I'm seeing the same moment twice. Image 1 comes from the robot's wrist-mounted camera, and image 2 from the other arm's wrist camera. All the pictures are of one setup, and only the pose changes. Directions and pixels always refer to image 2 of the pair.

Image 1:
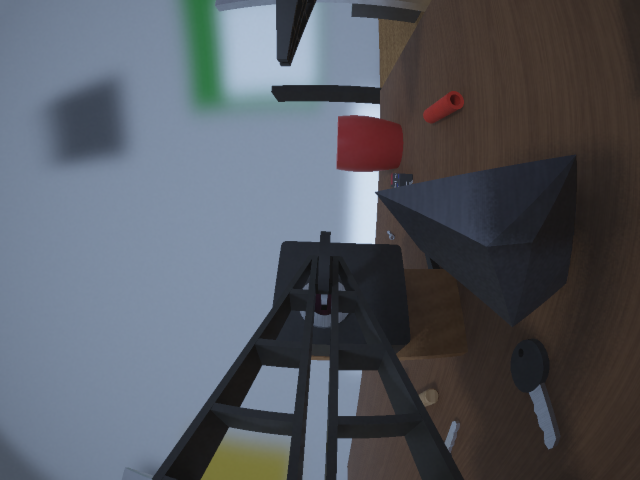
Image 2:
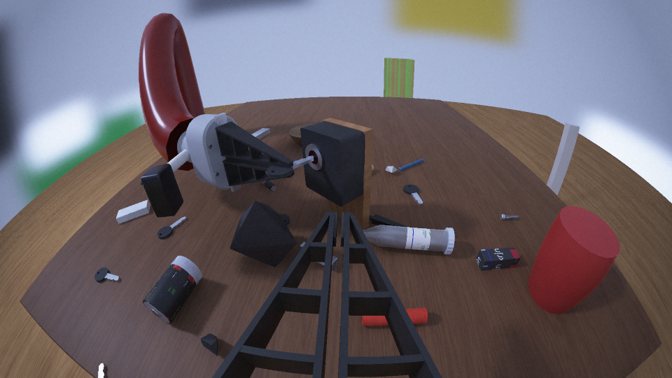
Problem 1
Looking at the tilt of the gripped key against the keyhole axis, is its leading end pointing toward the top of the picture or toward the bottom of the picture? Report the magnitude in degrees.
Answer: 0 deg
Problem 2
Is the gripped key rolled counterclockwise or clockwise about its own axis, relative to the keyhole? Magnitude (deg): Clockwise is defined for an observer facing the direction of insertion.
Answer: 0 deg
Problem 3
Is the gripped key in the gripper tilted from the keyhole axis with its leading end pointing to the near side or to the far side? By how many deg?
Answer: 0 deg
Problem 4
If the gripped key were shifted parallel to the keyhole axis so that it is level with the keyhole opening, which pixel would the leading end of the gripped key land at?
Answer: (313, 157)

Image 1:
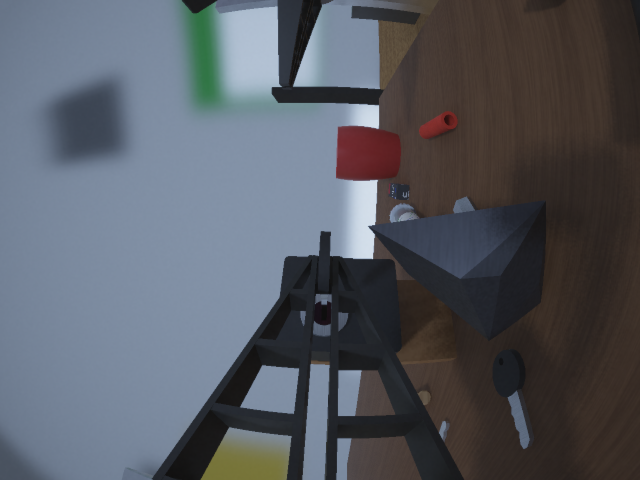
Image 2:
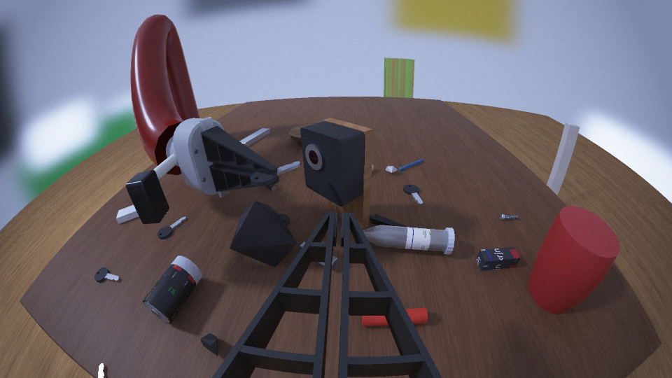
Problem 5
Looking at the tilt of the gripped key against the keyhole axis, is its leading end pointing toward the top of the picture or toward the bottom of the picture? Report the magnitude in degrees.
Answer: 0 deg
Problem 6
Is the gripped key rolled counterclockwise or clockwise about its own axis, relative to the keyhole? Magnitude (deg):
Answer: 0 deg
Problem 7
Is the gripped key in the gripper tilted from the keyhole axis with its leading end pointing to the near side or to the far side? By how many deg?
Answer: 0 deg
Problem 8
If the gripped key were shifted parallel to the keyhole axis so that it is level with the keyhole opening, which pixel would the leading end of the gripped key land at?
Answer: (313, 157)

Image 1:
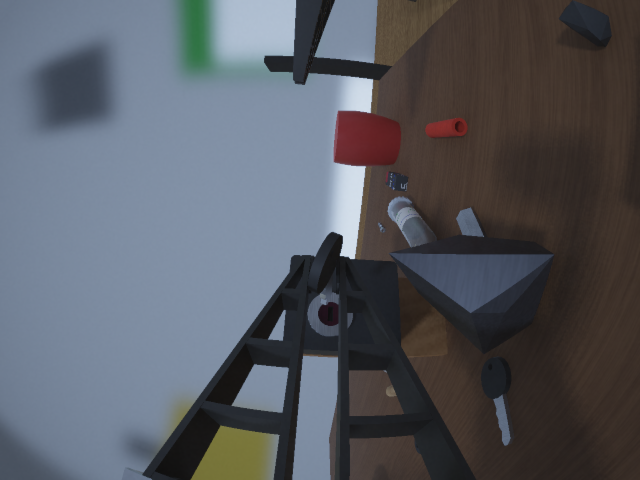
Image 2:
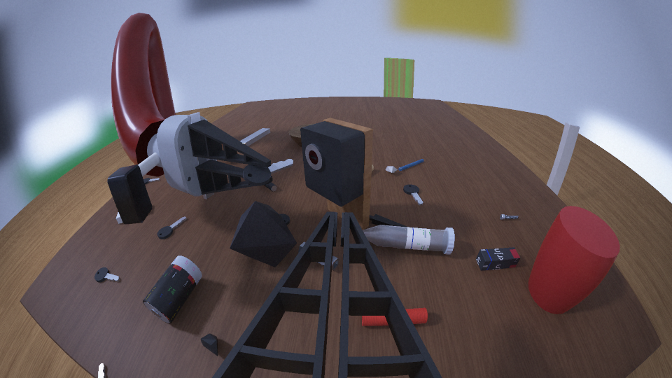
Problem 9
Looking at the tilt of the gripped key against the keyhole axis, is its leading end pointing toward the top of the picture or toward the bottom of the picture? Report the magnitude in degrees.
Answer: 1 deg down
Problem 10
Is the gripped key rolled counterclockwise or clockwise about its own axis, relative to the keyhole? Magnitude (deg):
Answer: 23 deg clockwise
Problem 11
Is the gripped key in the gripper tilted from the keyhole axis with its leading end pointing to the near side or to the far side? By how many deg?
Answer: 7 deg to the far side
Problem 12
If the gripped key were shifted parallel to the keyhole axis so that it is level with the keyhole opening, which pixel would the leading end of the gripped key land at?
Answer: (313, 152)
